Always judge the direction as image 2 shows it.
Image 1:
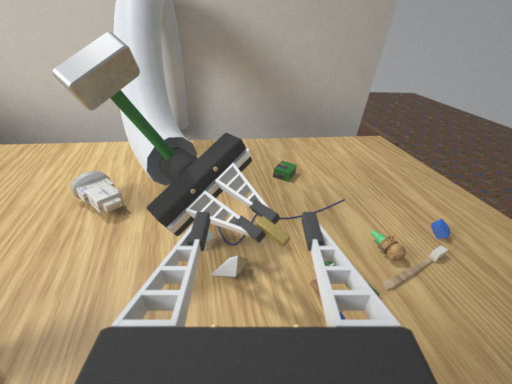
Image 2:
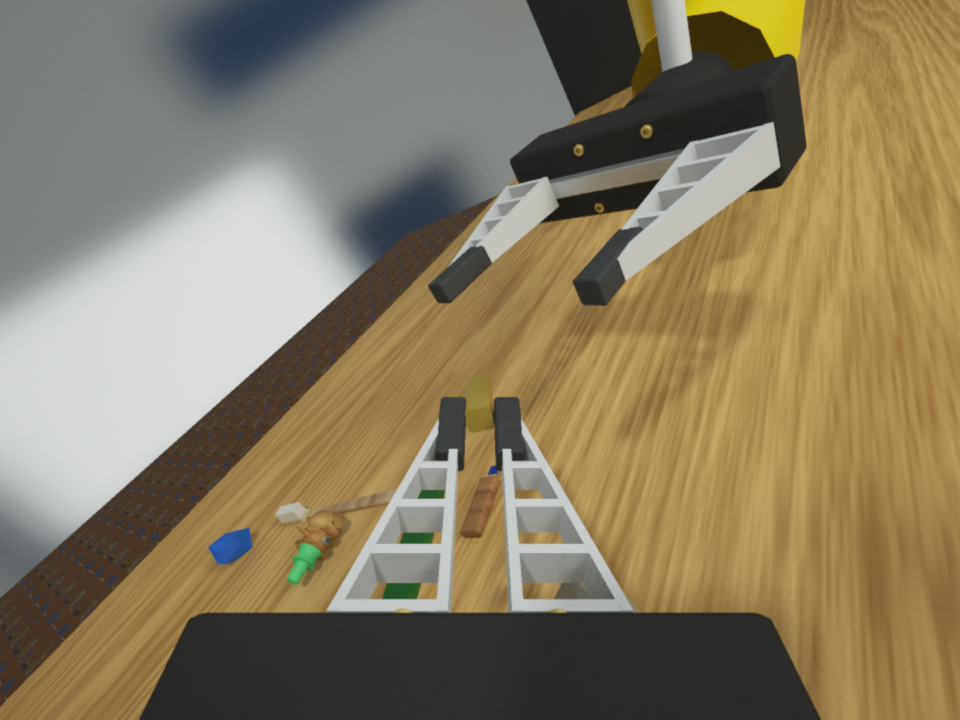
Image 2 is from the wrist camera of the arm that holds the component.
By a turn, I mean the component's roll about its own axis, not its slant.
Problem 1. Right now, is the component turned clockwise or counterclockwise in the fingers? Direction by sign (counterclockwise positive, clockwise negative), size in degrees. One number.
13
